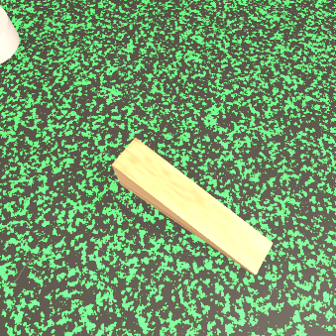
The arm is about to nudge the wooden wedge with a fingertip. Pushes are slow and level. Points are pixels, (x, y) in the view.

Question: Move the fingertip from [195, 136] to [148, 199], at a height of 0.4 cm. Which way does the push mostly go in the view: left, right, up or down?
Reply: down

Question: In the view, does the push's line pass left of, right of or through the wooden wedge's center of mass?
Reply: Left of it

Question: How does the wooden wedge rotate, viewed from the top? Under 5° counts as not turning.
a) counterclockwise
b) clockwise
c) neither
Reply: a
